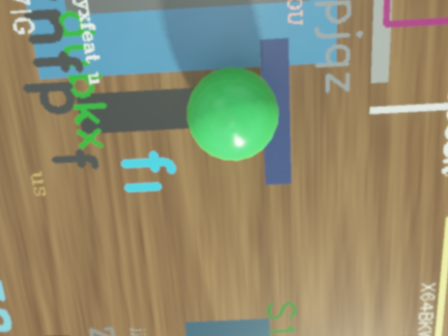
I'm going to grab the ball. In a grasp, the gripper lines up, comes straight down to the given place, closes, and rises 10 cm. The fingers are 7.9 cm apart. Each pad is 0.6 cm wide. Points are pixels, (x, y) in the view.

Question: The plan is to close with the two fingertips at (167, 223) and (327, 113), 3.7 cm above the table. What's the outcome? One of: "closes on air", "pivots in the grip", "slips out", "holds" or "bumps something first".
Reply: closes on air
